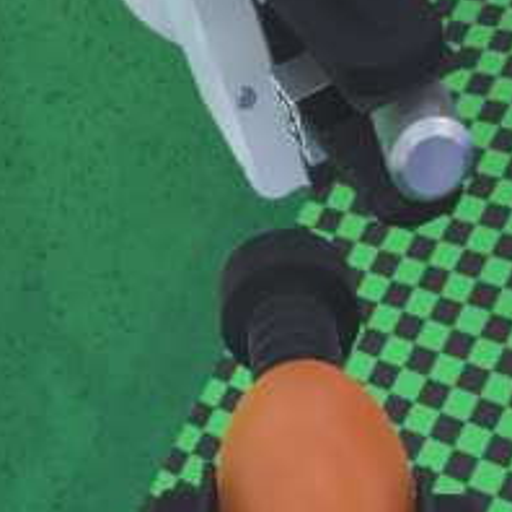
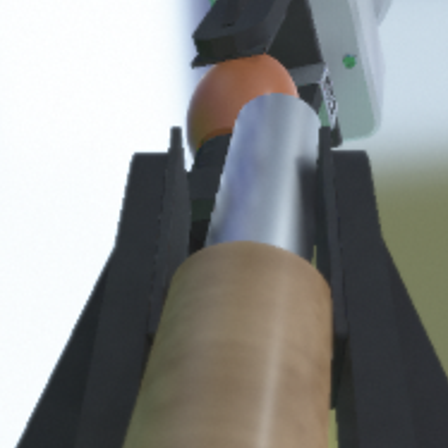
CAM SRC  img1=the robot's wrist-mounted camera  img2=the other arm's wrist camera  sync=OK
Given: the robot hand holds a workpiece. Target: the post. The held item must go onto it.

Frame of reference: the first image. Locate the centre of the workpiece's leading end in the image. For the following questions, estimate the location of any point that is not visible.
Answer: [286, 289]
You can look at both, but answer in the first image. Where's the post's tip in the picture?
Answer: [434, 166]
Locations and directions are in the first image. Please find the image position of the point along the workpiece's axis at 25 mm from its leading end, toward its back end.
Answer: [299, 382]
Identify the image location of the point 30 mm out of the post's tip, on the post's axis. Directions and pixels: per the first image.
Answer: [477, 271]
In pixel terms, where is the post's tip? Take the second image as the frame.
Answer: [279, 124]
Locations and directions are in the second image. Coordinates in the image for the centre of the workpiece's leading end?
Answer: [212, 249]
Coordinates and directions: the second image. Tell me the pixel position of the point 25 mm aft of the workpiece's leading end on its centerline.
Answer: [230, 173]
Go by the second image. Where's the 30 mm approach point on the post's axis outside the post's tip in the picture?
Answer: [292, 45]
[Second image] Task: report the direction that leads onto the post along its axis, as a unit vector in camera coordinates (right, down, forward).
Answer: [-0.10, 0.59, -0.80]
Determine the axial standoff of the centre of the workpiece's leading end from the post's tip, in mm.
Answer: 1.7
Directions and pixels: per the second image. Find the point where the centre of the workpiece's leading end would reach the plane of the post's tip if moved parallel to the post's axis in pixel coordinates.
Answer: [210, 255]
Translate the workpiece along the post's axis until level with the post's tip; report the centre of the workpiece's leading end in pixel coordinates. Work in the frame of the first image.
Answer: [285, 284]
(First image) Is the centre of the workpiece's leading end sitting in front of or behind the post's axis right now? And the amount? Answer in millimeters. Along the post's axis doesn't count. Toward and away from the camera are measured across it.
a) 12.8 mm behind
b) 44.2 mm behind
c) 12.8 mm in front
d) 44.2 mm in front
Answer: a
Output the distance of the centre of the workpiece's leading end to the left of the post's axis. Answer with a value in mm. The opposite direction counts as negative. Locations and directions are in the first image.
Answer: +29.0
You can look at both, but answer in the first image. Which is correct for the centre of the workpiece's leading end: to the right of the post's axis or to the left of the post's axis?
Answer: Left
